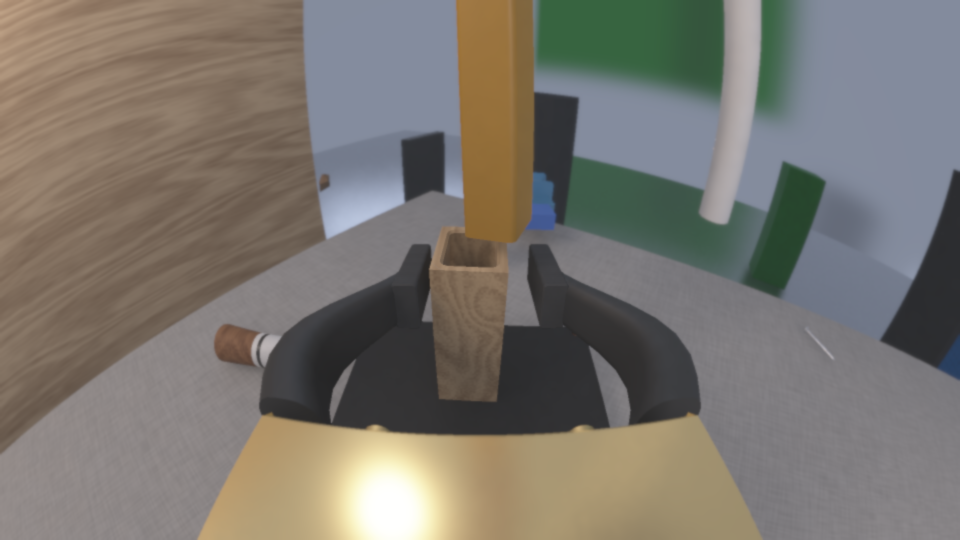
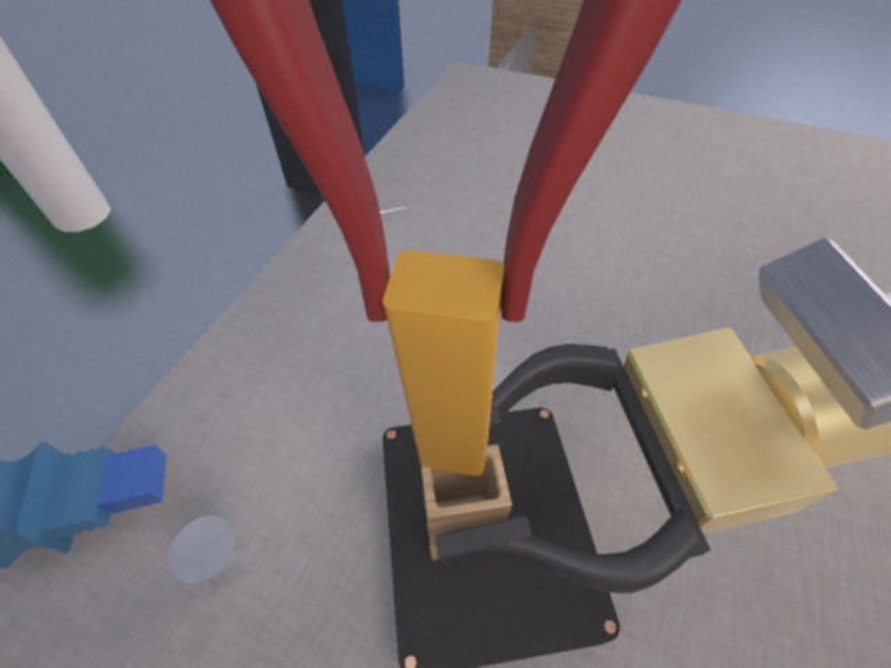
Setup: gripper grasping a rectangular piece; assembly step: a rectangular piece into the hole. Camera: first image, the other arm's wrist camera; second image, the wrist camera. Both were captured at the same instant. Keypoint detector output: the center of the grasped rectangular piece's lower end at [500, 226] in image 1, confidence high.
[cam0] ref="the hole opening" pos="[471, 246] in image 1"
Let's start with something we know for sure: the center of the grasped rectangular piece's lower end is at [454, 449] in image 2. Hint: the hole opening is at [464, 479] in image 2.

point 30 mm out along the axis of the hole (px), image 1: [473, 167]
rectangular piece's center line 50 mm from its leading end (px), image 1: [498, 84]
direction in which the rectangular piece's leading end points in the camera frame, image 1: [0.03, 0.87, 0.49]
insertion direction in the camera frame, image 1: [-0.03, 0.85, 0.53]
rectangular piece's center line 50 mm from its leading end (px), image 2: [451, 393]
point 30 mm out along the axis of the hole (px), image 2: [467, 448]
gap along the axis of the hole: 7.5 mm
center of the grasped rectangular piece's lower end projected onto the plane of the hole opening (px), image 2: [454, 457]
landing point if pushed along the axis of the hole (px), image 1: [499, 244]
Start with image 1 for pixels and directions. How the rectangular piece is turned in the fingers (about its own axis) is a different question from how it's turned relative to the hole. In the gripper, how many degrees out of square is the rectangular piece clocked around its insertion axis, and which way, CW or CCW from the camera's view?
10.6° CW
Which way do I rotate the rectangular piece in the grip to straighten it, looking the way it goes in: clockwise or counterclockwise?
counterclockwise
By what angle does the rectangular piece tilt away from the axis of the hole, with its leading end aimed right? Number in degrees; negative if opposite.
3.1
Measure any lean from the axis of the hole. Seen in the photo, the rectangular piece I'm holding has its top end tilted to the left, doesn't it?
Yes
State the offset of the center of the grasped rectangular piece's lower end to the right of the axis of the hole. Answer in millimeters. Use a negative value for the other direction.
10.1
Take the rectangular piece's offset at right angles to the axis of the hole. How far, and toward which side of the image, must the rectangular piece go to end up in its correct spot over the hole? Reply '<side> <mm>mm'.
left 10.1mm
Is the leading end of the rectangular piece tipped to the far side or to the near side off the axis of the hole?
near side
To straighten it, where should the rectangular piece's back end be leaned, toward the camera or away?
It should be leaned toward the camera.
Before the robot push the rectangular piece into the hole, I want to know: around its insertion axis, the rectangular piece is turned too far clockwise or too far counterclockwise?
Too far clockwise
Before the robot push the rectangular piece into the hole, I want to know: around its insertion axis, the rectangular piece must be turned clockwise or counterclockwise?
Counterclockwise
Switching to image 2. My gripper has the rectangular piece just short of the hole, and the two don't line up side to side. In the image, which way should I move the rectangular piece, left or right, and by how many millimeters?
Right, 4.9 mm
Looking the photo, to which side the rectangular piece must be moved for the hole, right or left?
Right
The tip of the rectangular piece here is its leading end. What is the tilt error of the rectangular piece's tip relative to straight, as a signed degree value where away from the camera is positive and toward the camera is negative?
+3.6°
